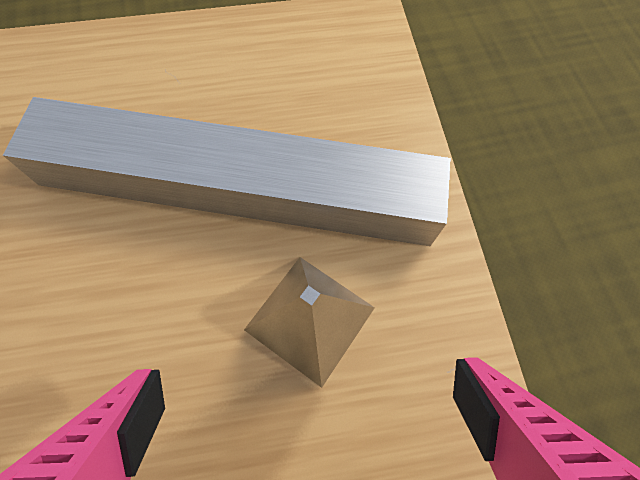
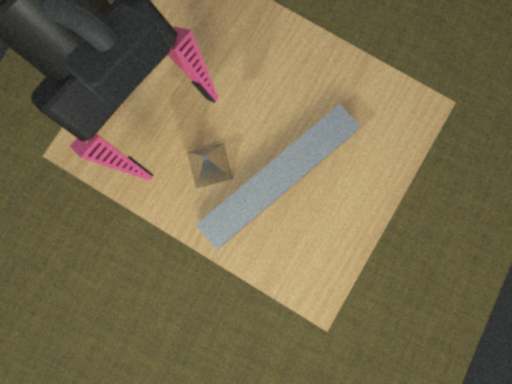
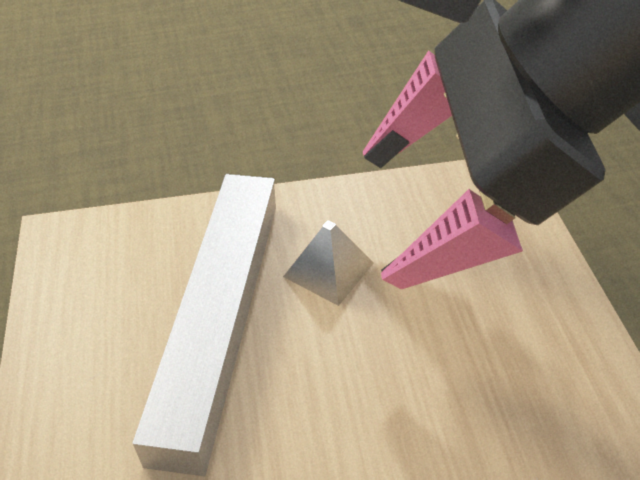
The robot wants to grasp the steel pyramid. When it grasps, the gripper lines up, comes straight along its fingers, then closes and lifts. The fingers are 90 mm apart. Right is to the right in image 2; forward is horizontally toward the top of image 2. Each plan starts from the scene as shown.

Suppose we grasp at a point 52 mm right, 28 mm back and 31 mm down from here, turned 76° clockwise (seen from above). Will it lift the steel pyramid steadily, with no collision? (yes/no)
no

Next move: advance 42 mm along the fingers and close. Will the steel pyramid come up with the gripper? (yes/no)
no

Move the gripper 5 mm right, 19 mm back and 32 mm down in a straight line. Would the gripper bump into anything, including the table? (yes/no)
no
